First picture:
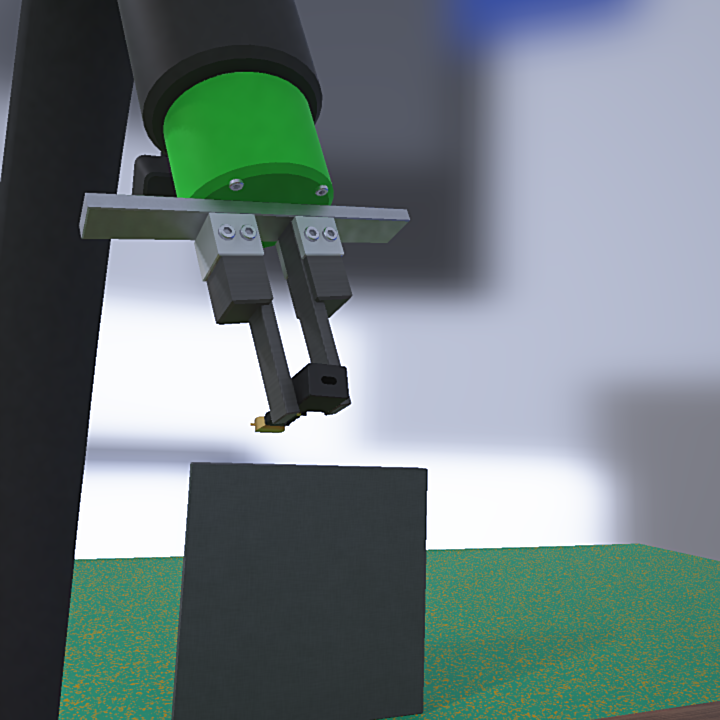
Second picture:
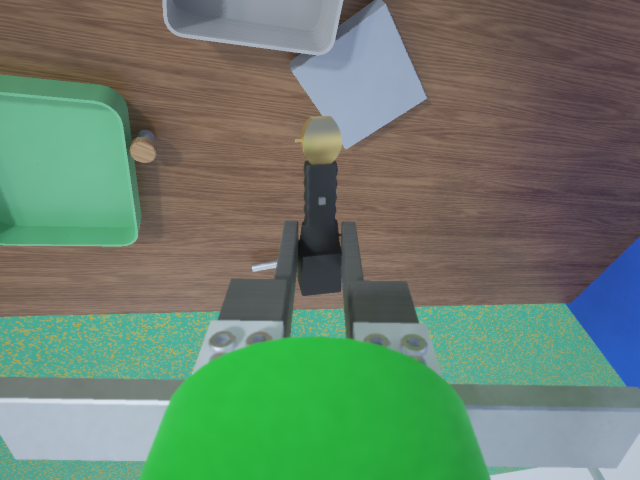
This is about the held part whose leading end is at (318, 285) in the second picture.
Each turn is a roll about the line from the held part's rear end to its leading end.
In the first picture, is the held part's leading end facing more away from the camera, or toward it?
toward
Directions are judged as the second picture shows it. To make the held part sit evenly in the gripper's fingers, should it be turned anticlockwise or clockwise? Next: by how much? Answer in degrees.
clockwise, 12°
